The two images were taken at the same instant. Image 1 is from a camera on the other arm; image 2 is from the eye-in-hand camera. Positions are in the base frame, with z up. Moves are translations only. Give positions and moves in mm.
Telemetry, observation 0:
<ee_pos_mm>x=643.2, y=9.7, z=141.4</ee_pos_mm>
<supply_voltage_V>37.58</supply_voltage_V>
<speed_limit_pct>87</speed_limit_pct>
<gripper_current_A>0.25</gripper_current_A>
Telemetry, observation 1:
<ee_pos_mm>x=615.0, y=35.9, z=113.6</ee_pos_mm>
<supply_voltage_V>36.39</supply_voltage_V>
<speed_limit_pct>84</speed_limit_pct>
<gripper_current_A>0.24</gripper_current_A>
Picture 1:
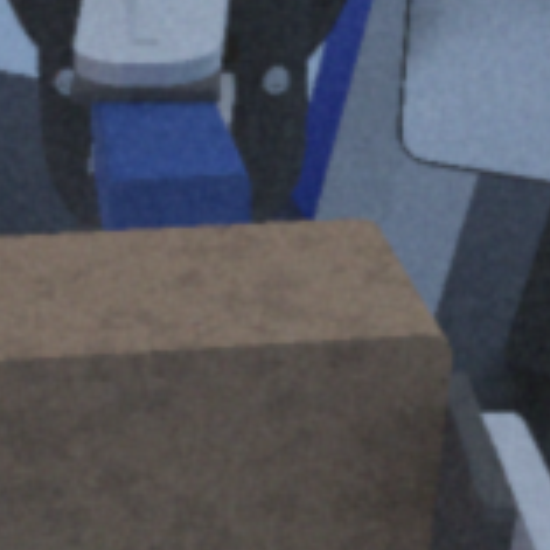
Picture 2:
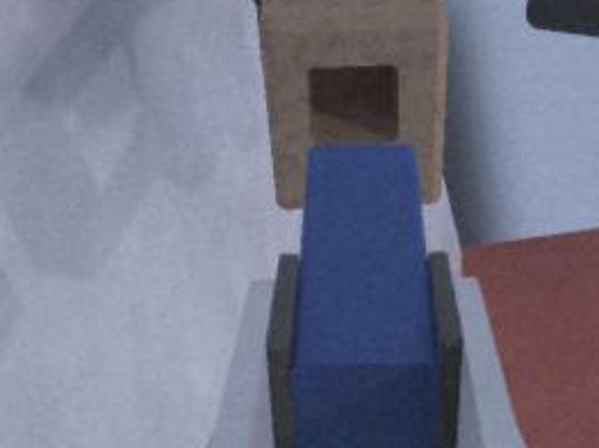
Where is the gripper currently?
x=615.0, y=35.9, z=113.6
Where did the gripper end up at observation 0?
x=643.2, y=9.7, z=141.4
